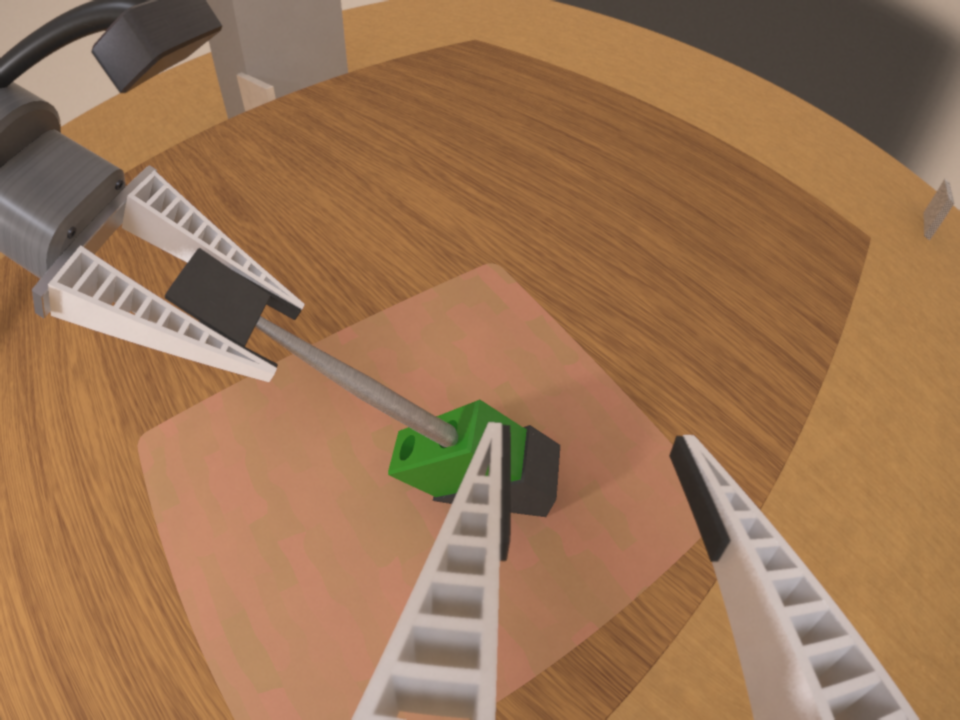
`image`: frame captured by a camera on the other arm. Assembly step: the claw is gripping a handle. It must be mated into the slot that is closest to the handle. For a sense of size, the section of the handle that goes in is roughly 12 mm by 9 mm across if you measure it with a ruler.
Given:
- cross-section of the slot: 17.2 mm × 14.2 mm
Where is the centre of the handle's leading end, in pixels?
(454, 439)

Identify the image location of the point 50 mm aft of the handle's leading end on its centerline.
(378, 395)

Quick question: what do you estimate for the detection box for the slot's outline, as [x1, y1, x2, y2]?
[438, 420, 457, 448]

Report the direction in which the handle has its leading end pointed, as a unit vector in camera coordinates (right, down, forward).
[0.70, 0.50, 0.51]

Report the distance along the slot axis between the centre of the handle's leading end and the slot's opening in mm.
1 mm

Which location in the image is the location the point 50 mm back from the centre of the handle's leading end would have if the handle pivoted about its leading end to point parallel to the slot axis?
(378, 395)

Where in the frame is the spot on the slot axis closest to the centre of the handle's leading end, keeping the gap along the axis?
(446, 432)

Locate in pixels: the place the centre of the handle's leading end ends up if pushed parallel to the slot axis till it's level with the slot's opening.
(456, 440)

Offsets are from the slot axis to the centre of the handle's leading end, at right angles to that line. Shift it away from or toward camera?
Away

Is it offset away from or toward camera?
Toward

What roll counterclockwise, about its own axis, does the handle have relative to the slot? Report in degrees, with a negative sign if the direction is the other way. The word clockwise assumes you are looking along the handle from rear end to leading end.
+6

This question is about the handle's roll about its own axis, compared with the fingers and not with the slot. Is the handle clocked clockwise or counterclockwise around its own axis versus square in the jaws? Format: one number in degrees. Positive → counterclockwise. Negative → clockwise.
0

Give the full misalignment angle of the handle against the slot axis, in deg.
0°
